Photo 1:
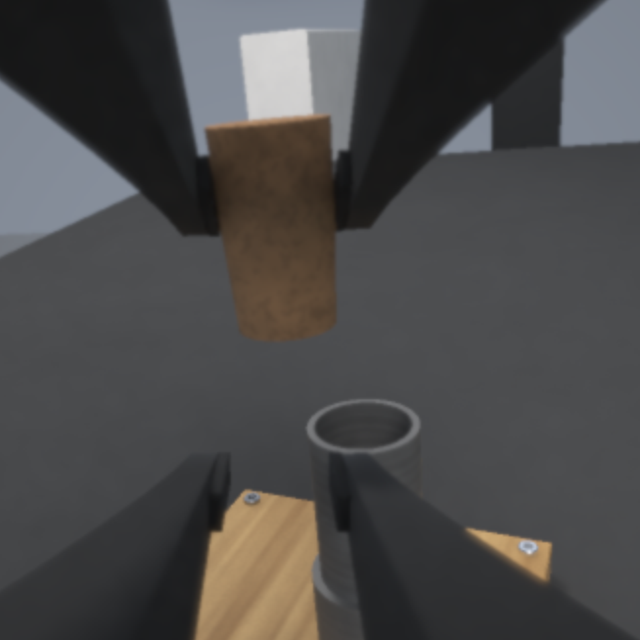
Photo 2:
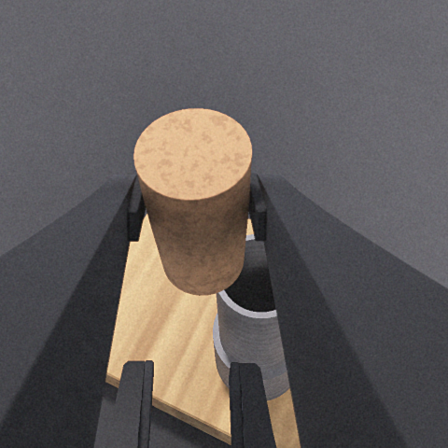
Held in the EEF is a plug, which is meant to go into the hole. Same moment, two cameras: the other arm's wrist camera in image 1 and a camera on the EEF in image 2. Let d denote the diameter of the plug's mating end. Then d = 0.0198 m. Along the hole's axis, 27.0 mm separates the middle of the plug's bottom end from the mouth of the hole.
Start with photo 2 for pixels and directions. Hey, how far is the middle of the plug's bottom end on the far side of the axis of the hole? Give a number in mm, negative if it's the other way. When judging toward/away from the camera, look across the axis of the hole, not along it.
-9.6

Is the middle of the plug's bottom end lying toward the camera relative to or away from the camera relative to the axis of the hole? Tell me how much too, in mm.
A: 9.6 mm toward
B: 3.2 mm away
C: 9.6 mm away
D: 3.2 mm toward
A

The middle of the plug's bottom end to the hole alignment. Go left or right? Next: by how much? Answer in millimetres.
Right, 13.2 mm

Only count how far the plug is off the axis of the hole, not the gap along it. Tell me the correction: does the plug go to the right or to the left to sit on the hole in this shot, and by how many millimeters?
To the right, 13.2 millimeters

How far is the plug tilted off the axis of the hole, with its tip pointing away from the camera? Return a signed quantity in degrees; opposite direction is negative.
-2

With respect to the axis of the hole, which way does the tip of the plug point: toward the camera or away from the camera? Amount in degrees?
Toward, 2°
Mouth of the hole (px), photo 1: [362, 424]
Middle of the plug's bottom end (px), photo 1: [287, 324]
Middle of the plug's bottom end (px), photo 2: [203, 257]
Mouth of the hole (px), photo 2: [259, 274]
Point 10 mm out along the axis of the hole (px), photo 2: [260, 254]
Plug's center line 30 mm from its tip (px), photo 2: [194, 170]
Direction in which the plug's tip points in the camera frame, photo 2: [0.05, 0.73, 0.69]
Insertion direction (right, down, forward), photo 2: [0.05, 0.70, 0.71]
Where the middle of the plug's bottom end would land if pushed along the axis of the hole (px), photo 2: [208, 311]
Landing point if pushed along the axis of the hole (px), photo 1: [300, 453]

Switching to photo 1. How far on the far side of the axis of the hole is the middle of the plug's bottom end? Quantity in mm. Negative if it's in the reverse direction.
-10.0

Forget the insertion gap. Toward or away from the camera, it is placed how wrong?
Too much toward the camera
